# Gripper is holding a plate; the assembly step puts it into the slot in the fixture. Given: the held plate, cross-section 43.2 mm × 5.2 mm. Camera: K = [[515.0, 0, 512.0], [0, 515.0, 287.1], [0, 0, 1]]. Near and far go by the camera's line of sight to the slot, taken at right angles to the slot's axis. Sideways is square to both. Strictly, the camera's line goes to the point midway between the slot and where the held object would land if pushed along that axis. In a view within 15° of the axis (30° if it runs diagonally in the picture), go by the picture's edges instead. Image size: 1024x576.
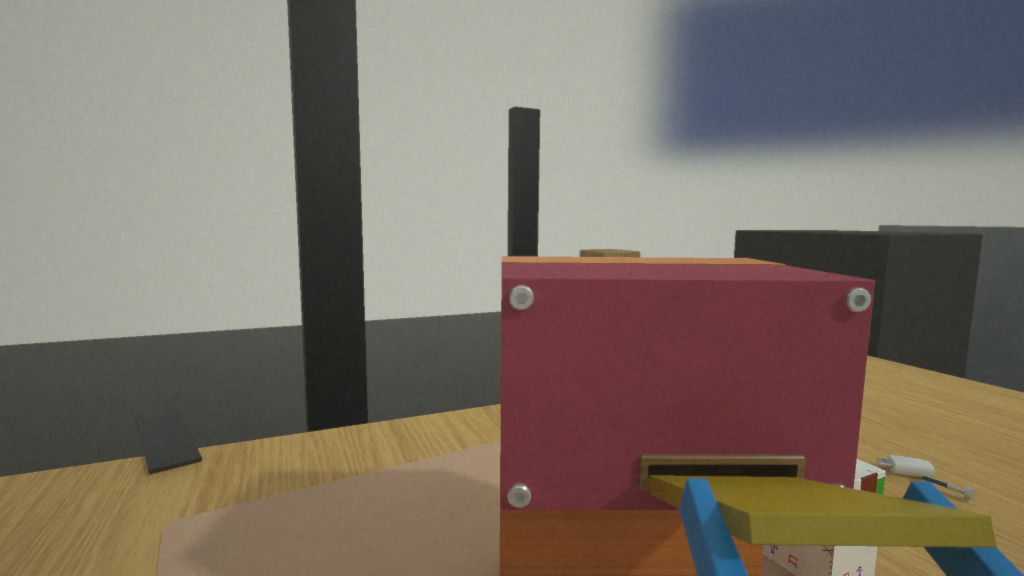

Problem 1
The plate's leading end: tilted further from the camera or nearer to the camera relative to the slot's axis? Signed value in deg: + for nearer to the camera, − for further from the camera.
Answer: -17
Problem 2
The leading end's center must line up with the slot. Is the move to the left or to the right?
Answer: Right
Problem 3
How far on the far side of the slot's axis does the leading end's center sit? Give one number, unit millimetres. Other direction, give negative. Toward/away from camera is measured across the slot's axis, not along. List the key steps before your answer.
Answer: Leading end at (723, 485), slot at (722, 474)
Gap along the axis ≈ 1.1 mm
Pushed straight in, it lands at (721, 483)
Its miss has a component of 6.9 px further from the camera
Scale that way ≈ 3.18 px/mm
Offset = 6.9 / 3.18 = 2.2 mm
Final answer: 2.2
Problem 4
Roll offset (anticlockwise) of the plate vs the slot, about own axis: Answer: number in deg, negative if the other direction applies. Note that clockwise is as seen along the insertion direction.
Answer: -1
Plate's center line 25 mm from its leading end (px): (765, 498)
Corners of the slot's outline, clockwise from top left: (648, 464), (798, 464), (796, 483), (647, 483)
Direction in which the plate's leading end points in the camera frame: [-0.02, 0.25, 0.97]
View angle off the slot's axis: 35 degrees
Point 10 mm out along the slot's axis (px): (738, 492)
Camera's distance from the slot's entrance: 17.2 cm
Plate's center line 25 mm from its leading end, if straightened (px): (766, 538)
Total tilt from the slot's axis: 22 degrees
